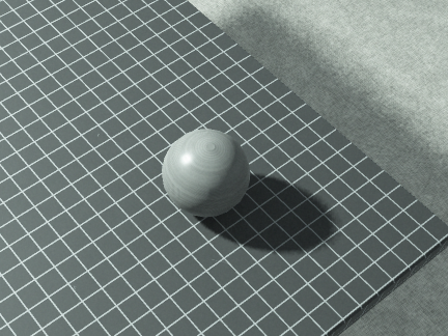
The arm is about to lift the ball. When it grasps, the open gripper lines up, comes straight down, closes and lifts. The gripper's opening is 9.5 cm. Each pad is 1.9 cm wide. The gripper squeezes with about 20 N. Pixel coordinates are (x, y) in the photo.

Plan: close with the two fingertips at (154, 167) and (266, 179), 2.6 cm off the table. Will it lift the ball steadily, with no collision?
Yes.
